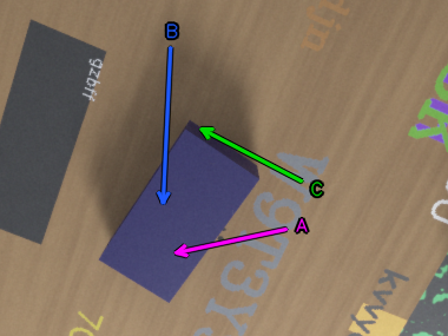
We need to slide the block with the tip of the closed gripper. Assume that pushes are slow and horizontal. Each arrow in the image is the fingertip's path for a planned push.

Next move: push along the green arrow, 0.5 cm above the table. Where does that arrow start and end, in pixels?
From (301, 181) to (202, 129)

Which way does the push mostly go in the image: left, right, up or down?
left

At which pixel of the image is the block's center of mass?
(179, 211)

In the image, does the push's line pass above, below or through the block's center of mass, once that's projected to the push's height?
Above it

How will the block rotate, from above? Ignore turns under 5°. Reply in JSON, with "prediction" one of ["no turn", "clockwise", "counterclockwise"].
{"prediction": "counterclockwise"}
